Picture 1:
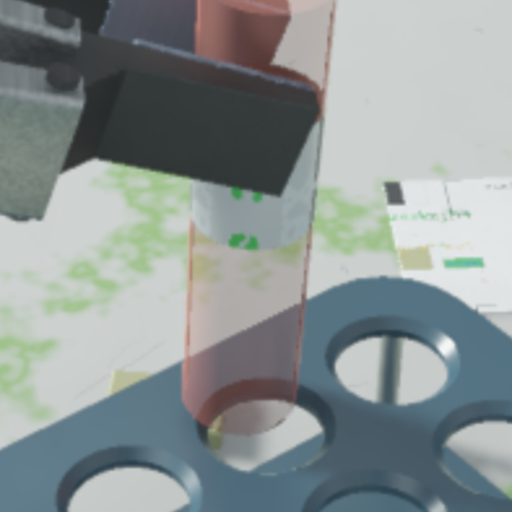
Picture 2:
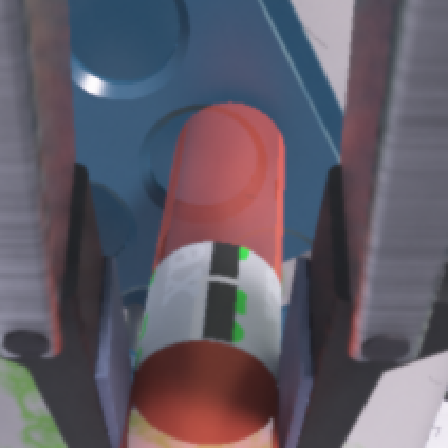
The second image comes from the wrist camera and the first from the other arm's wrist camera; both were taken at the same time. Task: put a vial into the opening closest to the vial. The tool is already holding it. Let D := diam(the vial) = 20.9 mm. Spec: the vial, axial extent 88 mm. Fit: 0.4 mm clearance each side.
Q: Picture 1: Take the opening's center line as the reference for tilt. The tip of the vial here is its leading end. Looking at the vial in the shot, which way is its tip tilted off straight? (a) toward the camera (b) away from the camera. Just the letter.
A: b
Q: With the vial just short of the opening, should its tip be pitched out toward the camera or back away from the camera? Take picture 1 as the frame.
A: Out toward the camera
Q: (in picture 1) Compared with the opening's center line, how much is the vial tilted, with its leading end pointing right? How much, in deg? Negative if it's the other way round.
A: -3
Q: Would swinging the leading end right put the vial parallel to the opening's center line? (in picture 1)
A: Yes
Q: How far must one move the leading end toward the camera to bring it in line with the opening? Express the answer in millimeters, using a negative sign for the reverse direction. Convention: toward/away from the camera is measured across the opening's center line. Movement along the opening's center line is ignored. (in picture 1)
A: 4.7
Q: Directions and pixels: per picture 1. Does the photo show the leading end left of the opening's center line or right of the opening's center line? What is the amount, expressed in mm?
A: Left, 5.1 mm
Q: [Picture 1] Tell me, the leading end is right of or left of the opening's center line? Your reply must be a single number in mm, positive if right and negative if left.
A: -5.1
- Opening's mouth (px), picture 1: [266, 424]
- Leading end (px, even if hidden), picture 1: [239, 398]
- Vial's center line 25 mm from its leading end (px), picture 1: [246, 296]
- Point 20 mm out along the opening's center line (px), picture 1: [268, 341]
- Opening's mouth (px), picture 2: [202, 167]
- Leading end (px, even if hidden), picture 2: [230, 151]
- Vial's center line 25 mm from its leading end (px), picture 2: [222, 226]
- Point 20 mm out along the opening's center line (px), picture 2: [199, 221]
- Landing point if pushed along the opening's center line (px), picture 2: [230, 146]
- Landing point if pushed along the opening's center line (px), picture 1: [238, 406]
